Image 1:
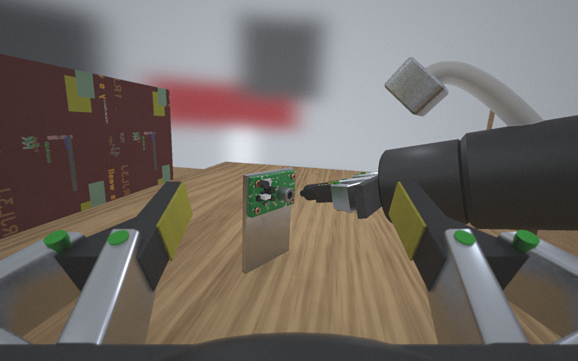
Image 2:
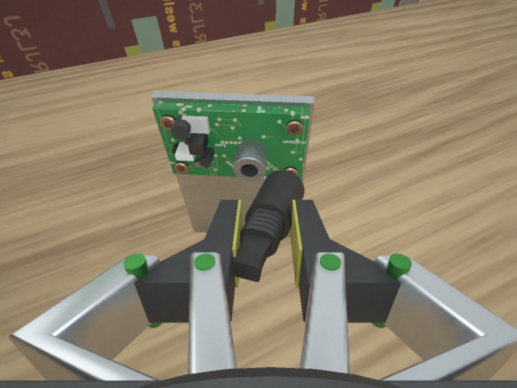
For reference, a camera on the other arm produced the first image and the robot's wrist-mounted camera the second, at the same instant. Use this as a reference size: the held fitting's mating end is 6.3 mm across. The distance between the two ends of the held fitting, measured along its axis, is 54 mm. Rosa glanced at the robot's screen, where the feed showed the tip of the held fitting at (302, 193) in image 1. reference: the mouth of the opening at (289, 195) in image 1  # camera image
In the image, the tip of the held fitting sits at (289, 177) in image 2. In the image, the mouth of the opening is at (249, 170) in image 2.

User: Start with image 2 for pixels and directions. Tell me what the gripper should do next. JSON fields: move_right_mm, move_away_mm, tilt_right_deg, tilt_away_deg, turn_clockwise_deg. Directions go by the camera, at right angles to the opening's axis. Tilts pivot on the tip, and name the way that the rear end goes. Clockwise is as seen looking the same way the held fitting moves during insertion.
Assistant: {"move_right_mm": -16.1, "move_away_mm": 0.3, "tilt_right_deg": 13, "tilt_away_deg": 18, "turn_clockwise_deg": 0}
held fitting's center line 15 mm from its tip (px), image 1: (312, 192)
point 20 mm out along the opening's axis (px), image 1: (307, 200)
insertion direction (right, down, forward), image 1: [-0.78, -0.17, 0.60]
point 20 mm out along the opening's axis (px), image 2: (243, 209)
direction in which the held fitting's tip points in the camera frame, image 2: [0.27, -0.48, 0.83]
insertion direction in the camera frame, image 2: [0.07, -0.75, 0.65]
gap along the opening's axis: 2.5 mm
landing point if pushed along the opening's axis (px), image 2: (289, 173)
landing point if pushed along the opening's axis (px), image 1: (300, 192)
